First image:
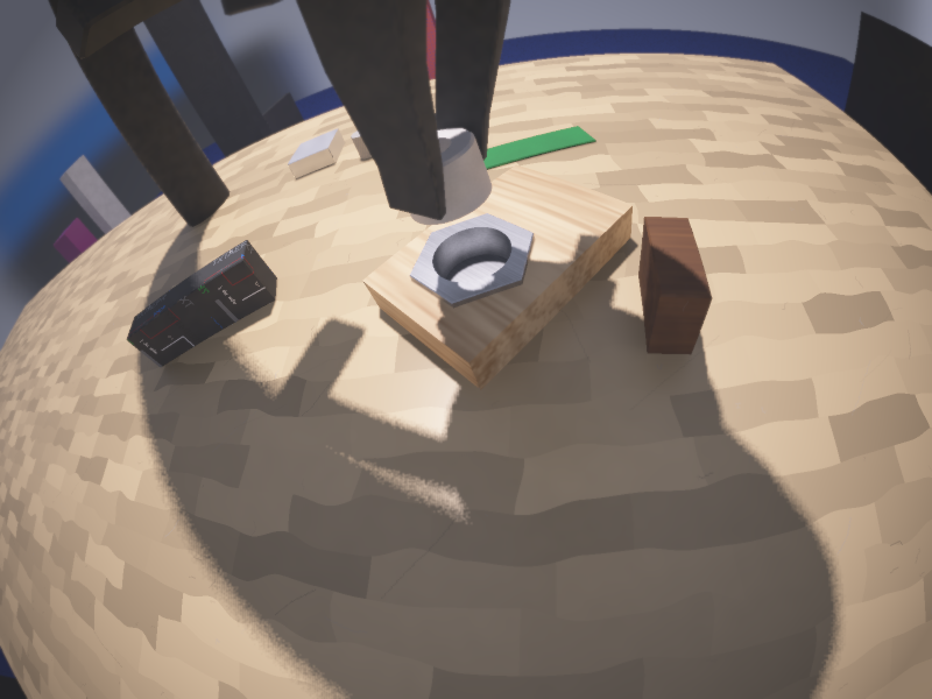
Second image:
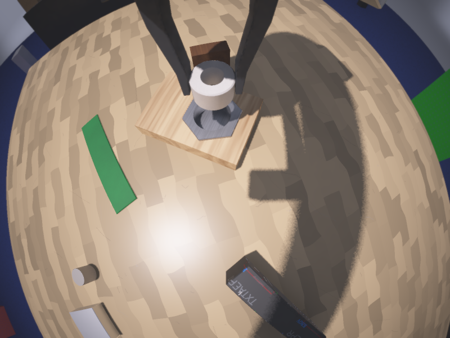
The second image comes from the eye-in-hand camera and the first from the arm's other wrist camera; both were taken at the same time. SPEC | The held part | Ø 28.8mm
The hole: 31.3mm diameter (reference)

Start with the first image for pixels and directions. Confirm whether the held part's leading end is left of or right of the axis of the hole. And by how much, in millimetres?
1 mm left
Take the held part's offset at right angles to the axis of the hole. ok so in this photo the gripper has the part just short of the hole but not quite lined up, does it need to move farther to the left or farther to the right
farther to the right
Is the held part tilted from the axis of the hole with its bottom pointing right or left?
Right
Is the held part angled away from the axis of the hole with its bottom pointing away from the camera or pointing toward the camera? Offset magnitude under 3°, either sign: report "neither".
neither
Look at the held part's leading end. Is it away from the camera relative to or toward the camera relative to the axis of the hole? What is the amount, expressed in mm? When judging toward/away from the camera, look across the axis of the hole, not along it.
3 mm toward
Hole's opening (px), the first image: (471, 252)
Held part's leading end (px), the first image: (450, 197)
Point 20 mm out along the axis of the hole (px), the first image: (457, 211)
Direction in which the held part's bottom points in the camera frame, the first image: [0.32, 0.53, 0.79]
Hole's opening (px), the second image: (212, 113)
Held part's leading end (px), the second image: (213, 92)
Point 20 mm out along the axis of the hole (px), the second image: (210, 99)
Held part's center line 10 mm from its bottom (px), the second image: (212, 84)
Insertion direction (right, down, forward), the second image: [0.01, 0.23, 0.97]
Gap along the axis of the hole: 28 mm
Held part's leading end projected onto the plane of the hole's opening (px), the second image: (215, 113)
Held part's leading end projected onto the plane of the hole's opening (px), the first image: (470, 257)
